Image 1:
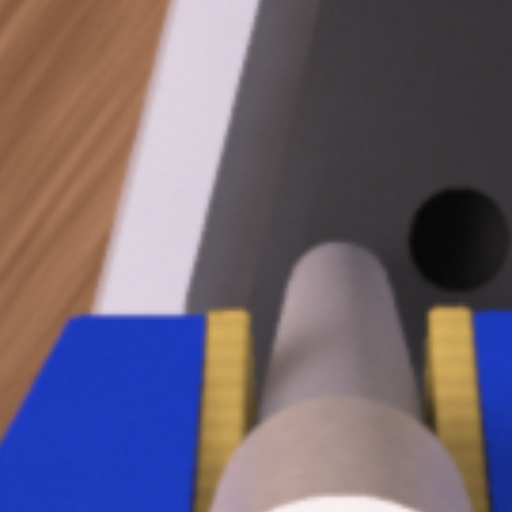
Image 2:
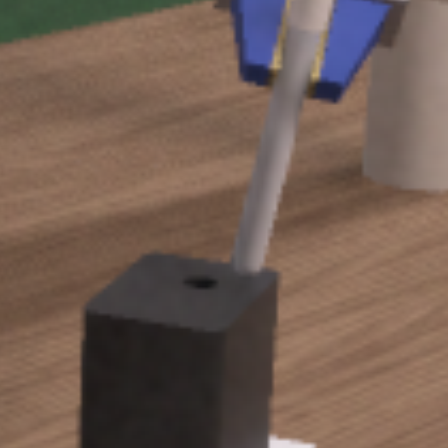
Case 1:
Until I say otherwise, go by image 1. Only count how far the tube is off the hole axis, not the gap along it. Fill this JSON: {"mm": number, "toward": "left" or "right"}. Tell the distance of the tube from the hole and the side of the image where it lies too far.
{"mm": 11.1, "toward": "left"}
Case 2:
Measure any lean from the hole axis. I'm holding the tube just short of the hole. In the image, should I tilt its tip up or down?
Down
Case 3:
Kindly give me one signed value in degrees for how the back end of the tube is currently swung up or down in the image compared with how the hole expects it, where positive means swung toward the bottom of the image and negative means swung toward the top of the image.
+2°
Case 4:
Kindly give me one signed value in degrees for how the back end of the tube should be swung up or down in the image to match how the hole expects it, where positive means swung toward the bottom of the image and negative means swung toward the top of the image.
-2°
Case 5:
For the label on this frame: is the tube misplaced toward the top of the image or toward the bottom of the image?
Bottom
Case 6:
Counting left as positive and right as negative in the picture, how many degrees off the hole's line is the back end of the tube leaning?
10°
